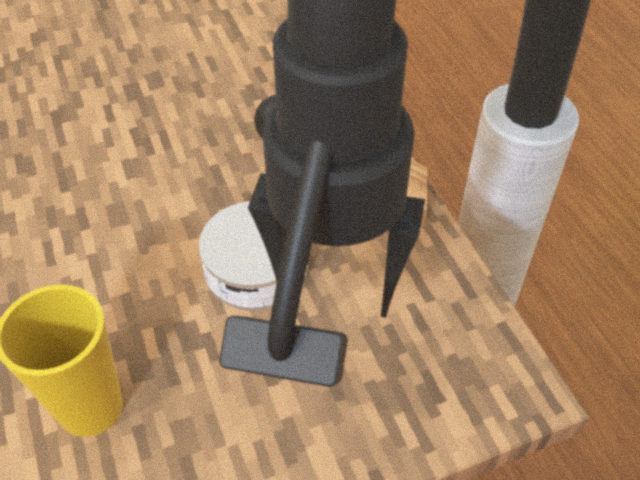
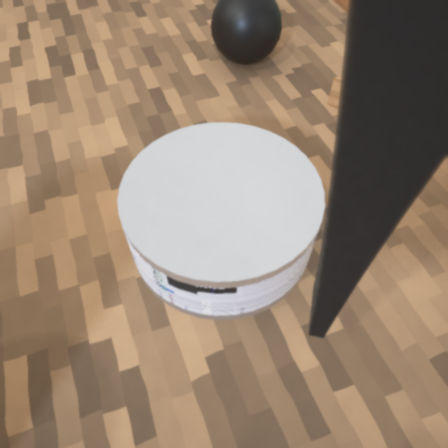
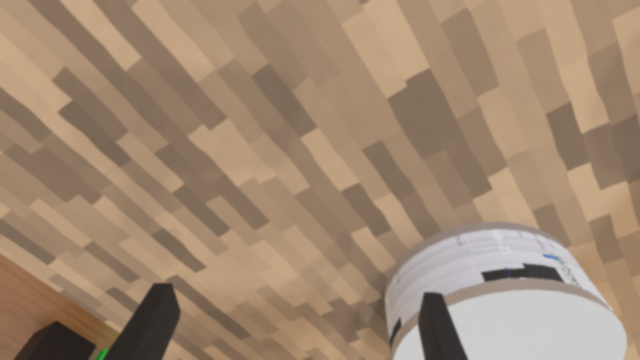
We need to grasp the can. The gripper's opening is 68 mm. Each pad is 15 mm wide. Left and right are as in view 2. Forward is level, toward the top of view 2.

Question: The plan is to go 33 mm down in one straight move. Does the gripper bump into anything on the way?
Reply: No
